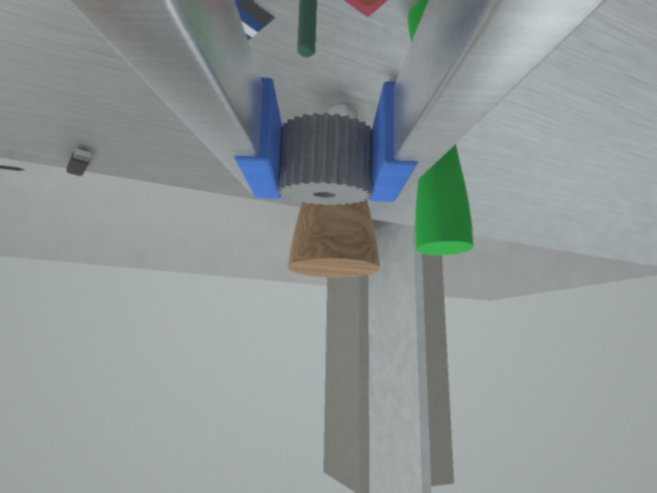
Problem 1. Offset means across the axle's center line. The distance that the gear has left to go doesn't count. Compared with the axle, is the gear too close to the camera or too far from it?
Too far

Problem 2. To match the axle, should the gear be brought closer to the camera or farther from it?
Closer

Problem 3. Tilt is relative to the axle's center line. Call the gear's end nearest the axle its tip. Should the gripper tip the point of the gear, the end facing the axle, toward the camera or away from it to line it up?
Away from it

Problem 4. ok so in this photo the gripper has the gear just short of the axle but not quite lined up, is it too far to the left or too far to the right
too far to the right

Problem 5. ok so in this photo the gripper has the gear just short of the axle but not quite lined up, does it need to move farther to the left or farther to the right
farther to the left
